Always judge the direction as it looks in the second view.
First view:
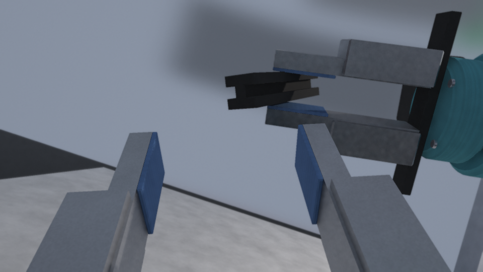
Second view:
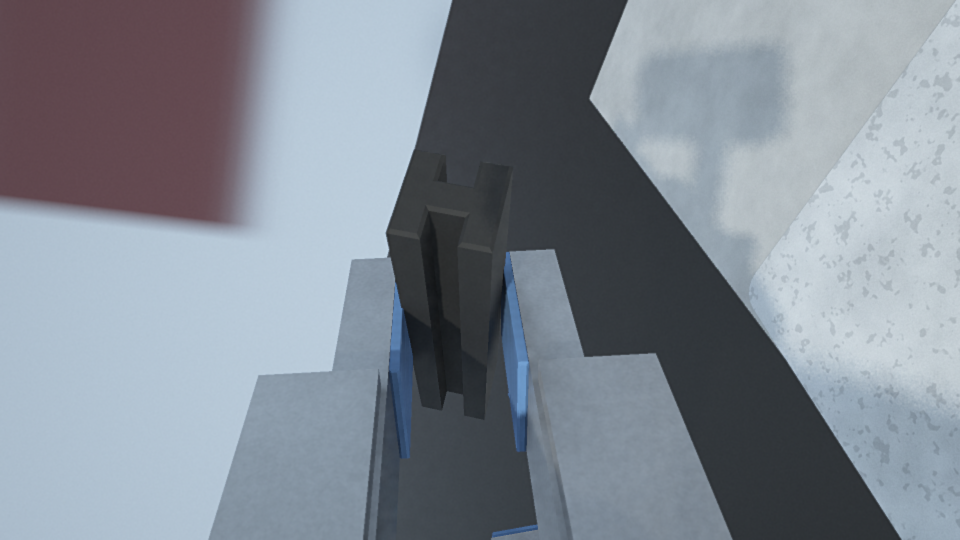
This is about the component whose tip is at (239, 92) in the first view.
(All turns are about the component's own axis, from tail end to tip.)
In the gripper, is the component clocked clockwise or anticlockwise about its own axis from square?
clockwise
